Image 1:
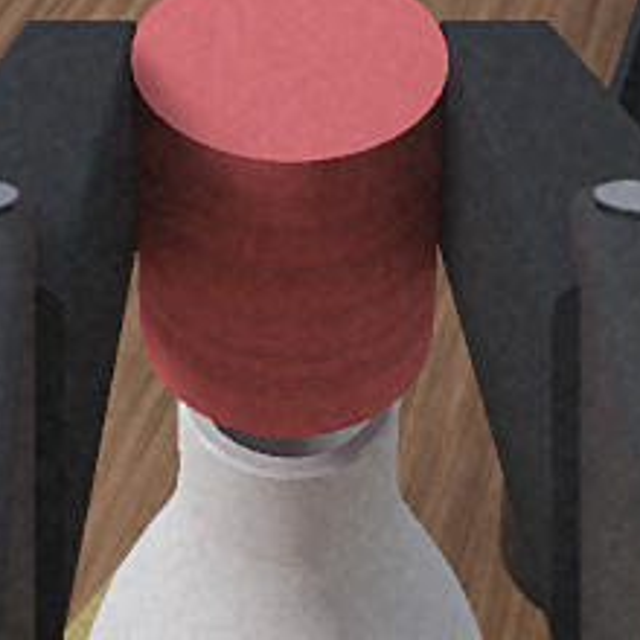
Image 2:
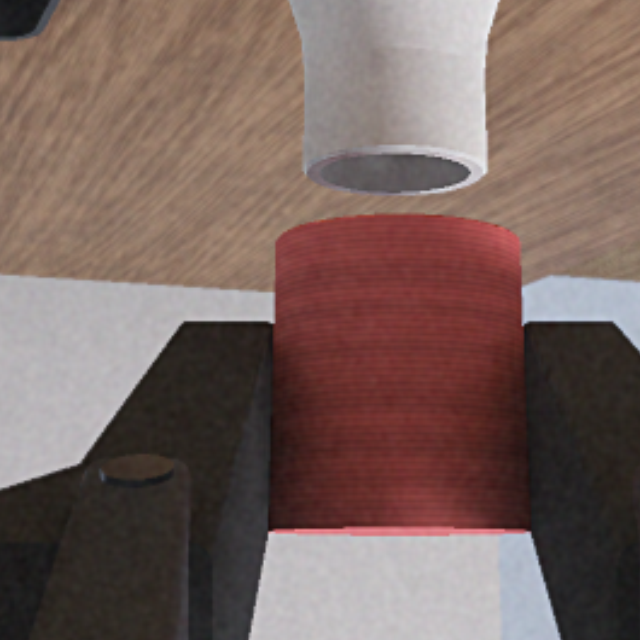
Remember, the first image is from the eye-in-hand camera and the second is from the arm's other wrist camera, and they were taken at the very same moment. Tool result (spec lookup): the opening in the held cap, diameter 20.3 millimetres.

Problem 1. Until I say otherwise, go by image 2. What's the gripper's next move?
It's lined up and straight, so push it straight on.
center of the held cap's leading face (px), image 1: [286, 316]
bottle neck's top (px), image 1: [288, 380]
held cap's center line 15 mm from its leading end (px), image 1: [288, 175]
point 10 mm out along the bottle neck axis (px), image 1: [289, 291]
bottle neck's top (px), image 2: [395, 174]
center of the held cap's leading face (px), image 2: [397, 241]
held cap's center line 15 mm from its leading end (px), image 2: [398, 395]
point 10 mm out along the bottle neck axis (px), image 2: [395, 271]
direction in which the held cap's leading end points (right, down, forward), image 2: [0.00, -0.92, 0.39]
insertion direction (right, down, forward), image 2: [0.00, -0.92, 0.39]
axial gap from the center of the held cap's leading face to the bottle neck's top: 6.9 mm
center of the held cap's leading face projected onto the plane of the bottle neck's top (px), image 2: [397, 174]
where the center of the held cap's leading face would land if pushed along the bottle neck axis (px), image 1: [286, 377]
